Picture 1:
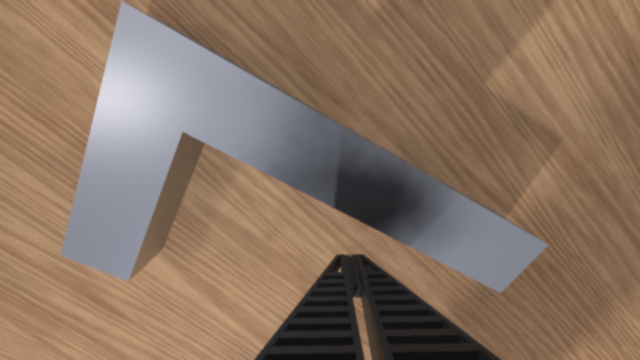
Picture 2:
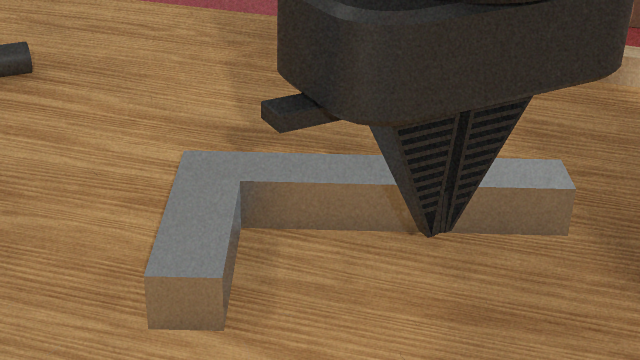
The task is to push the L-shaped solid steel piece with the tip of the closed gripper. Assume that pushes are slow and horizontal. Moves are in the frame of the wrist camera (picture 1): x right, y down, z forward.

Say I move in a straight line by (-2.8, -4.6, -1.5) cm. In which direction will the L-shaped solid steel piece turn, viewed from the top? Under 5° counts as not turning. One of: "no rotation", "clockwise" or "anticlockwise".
anticlockwise
